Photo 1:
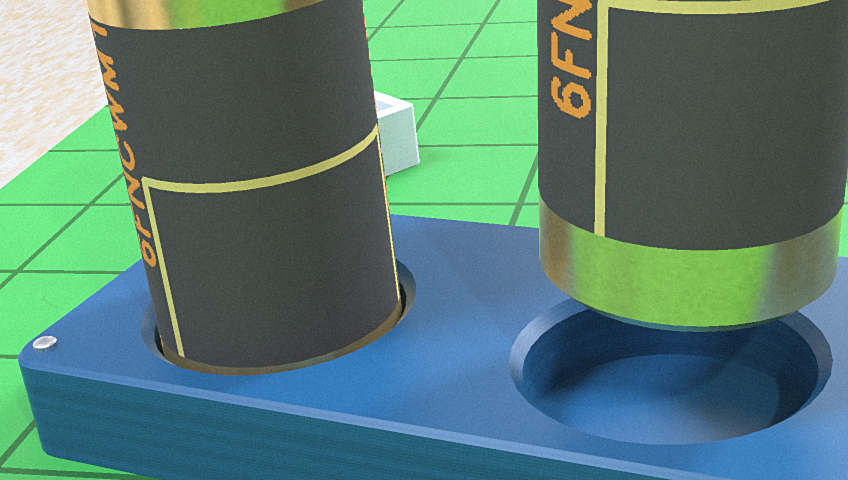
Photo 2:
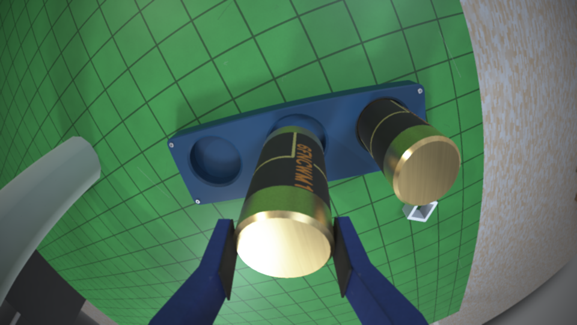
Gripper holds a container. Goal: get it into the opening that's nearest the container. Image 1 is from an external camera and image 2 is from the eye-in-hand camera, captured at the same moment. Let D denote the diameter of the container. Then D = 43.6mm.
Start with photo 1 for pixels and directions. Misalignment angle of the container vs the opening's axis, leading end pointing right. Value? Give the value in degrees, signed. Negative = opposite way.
-4
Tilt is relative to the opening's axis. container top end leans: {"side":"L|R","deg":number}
{"side":"R","deg":4}
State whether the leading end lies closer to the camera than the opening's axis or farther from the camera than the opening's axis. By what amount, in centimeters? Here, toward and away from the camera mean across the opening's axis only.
Closer, 0.17 cm
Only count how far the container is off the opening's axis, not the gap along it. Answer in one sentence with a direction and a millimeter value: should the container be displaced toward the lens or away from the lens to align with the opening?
It should be displaced 1.7 mm away from the lens.
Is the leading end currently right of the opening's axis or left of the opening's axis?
Right
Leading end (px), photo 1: (684, 266)
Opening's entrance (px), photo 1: (666, 353)
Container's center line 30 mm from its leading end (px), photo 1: (693, 75)
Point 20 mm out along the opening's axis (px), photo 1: (663, 239)
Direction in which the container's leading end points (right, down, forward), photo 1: [0.04, 0.90, 0.43]
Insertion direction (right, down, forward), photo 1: [0.11, 0.90, 0.42]
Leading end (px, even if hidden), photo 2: (292, 153)
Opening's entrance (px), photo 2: (297, 144)
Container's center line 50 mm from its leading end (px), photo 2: (288, 195)
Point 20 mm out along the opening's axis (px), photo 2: (297, 155)
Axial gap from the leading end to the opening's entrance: 1.61 cm
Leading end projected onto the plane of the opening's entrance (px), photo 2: (292, 144)
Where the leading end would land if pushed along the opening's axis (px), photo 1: (686, 359)
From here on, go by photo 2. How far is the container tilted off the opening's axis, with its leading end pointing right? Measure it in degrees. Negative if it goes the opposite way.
3
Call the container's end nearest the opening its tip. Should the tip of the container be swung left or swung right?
It should be swung left.
